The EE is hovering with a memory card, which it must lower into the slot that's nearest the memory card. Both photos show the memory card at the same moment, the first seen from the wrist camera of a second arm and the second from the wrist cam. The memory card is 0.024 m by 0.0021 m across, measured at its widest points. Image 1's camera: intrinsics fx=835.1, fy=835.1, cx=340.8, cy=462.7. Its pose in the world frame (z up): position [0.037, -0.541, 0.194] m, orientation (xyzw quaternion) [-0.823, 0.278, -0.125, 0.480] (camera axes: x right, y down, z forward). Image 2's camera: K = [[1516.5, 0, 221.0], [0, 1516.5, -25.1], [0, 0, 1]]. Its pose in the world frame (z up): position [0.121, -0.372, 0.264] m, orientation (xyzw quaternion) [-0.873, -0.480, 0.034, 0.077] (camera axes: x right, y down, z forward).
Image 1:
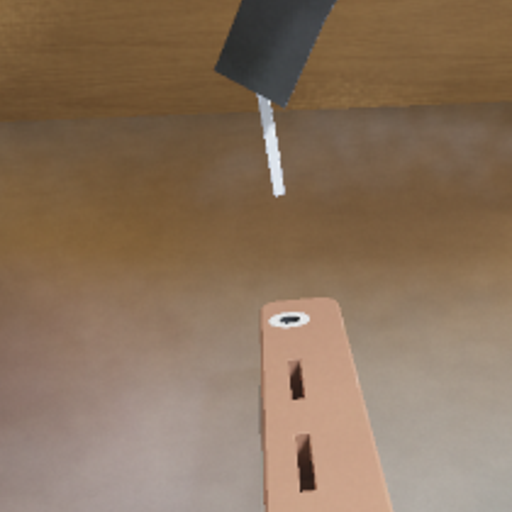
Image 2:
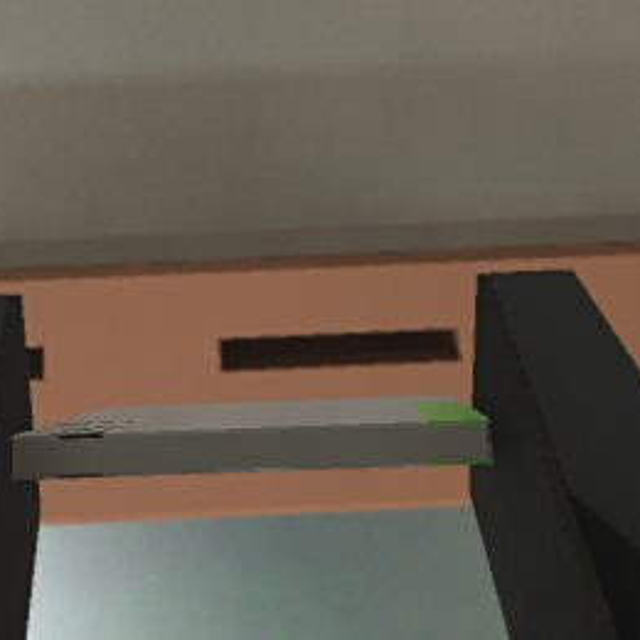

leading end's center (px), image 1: (277,178)
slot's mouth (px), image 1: (295,378)
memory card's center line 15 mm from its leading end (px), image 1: (265,107)
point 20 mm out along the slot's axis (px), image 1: (288,306)
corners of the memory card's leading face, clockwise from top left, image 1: (271,163), (279,161), (284,194), (274,196)
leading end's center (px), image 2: (279,417)
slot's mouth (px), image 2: (340,349)
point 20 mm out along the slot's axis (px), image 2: (361,365)
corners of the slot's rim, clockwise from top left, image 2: (220,338), (459,327), (461,359), (221,370)
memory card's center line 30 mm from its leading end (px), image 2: (250,447)
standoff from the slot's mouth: 53.3 mm
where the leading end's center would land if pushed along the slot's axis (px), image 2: (253,355)
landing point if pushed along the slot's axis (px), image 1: (298,393)
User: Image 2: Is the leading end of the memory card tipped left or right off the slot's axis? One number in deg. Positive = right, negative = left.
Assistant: 6
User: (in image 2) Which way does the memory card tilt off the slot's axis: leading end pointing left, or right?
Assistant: right
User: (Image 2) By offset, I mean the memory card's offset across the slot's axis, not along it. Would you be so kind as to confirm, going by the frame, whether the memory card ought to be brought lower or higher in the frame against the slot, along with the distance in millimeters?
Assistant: Higher, 0.6 mm
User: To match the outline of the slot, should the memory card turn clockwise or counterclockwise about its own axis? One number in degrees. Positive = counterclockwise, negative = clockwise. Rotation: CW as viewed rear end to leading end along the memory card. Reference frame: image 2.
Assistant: 0
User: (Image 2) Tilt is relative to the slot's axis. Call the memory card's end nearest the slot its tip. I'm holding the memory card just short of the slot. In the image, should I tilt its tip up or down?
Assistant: Up
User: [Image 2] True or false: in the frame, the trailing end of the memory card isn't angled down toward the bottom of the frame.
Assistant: True
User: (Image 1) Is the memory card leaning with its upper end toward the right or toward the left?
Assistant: Its upper end is leaning toward the left.
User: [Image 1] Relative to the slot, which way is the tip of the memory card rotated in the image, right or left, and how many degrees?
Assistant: Right, 4 degrees
